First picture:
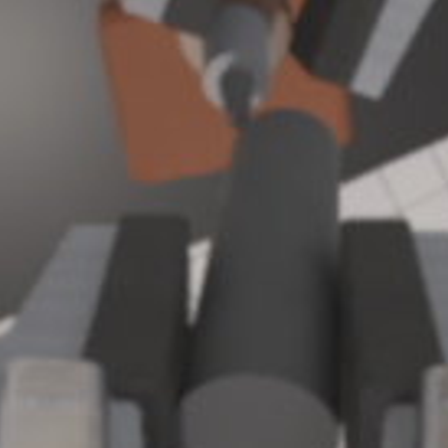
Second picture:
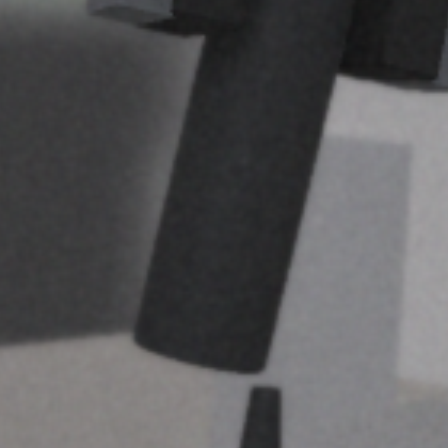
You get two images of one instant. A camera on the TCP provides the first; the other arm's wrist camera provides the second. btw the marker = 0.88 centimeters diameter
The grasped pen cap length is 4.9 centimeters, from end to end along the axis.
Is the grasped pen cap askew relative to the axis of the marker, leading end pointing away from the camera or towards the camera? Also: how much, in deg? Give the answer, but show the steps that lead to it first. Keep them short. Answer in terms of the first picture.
If it were straight, the grasped pen cap would be seen about 32° from end-on
It's seen about 26° from end-on
Its rear end leans 32 - 26 = 6° towards the camera, so its leading end points away from the camera
=> Away, 6°
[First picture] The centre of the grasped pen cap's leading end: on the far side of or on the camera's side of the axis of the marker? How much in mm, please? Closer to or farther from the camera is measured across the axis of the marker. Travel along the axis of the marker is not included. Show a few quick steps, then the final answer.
The first picture: leading end at [285, 157], marker at [237, 120]
The second picture: leading end at [198, 356], marker at [266, 386]
Let g be the gap along the axis, d the offset away from the first picture's camera, and s the offset to the right in the first picture
s ≈ 5.0 mm
In the first picture it looks 4.3 mm out along the axis: 0.5 g + 0.87 d - 0.04 s = 4.3
In the second picture it looks 2.1 mm out along the axis: 0.99 g + 0.09 d - 0.05 s = 2.1
Solving: g = 2.0 mm, d = 4.0 mm
=> Far side, 4.0 mm
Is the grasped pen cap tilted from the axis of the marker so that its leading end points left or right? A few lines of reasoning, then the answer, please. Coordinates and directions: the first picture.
Leading end at [285, 157]
30 mm back along its center line: [269, 303]
If it were straight, that would be at [304, 333]
The difference has a component of 32.7 px left
At about 11.41 px/mm, that's 32.7 / 11.41 = 2.9 mm
Its rear end leans asin(2.9 / 30) = 6° that way, so its leading end points right
=> Right
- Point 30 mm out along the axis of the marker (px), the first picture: [243, 288]
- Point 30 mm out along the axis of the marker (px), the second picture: [299, 53]
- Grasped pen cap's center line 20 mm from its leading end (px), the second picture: [250, 139]
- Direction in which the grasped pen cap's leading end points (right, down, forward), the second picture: [-0.24, 0.97, 0.09]
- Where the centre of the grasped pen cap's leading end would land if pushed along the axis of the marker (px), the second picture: [195, 378]
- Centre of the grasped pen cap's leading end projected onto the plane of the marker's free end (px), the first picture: [284, 147]
